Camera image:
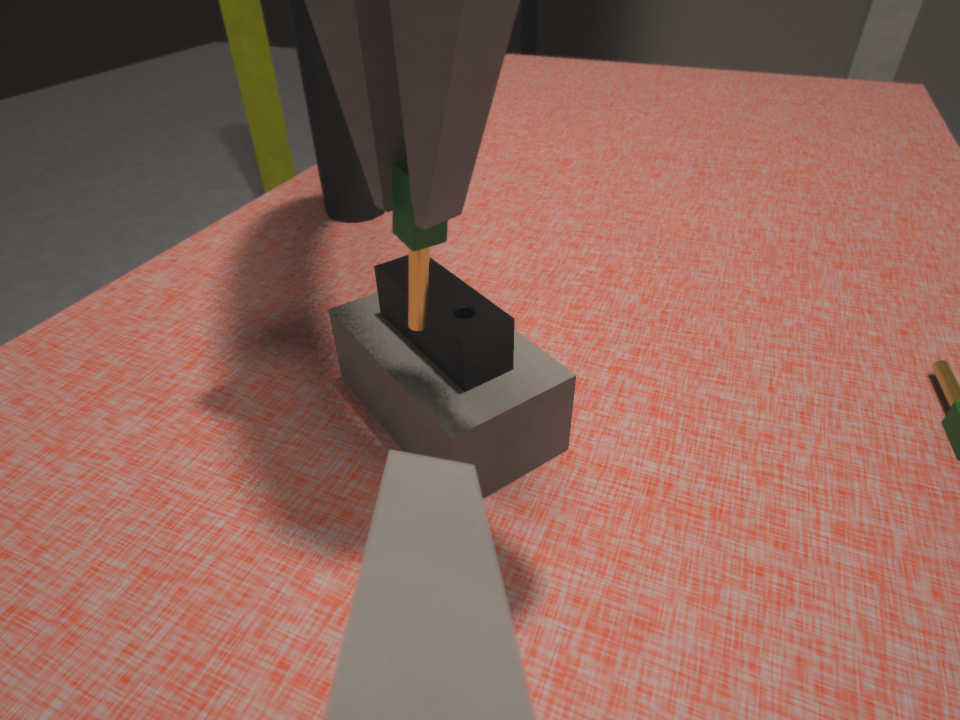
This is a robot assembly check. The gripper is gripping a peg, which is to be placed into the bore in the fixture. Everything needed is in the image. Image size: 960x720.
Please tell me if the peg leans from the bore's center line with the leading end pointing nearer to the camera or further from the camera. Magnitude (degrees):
5° further
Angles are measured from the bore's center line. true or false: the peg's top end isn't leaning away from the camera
true
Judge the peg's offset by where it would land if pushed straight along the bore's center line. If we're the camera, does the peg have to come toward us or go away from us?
away from us
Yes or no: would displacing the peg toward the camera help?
No
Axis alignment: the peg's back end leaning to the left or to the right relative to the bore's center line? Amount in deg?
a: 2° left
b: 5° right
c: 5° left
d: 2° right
b
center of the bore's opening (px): (464, 311)
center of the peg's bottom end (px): (417, 326)
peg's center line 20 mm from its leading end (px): (418, 284)
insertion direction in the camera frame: [0.01, 0.79, 0.61]
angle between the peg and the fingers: 7°
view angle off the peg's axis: 51°
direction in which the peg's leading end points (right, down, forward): [-0.09, 0.74, 0.67]
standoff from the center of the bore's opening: 2 mm
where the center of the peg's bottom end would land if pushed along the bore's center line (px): (417, 331)
